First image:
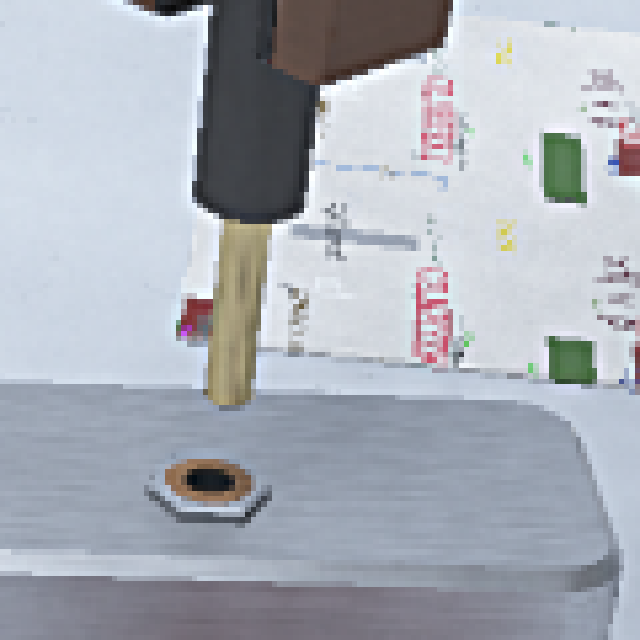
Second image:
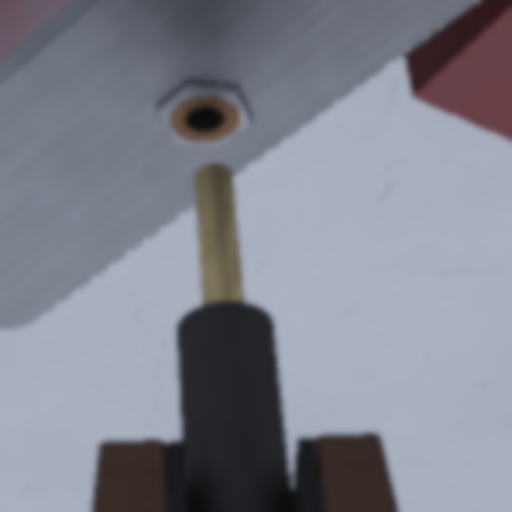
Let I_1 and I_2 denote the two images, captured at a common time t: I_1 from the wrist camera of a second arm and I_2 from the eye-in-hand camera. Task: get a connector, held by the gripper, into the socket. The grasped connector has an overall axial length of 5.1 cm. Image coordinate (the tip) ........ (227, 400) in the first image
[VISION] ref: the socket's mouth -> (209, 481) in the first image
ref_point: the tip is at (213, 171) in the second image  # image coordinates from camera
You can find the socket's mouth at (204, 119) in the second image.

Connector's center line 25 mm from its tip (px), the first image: (258, 115)
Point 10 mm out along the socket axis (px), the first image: (219, 373)
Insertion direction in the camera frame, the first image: [-0.08, 0.82, 0.57]
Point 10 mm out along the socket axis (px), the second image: (209, 196)
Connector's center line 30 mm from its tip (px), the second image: (234, 452)
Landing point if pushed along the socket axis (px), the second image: (209, 114)
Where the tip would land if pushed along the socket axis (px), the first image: (219, 480)
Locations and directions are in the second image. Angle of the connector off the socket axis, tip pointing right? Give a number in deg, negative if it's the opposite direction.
-1
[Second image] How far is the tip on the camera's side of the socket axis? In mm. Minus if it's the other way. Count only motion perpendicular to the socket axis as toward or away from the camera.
0.8
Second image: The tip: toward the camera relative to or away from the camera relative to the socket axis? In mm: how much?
Toward, 0.8 mm
